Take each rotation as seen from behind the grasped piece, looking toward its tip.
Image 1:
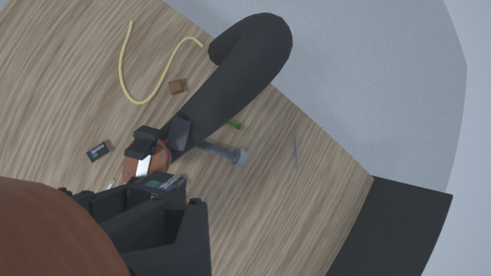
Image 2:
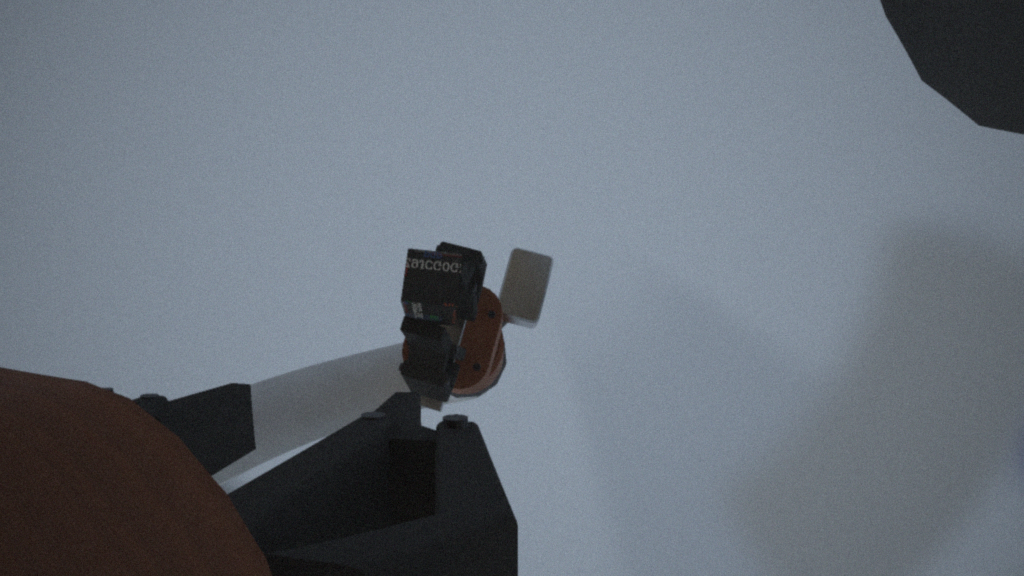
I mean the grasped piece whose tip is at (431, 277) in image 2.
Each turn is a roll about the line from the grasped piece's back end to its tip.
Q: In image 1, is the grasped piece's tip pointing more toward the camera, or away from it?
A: Away
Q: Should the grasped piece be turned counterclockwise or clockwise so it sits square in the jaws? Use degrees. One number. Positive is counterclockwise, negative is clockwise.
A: 11
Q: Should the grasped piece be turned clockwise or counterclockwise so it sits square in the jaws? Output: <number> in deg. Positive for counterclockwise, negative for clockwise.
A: 11
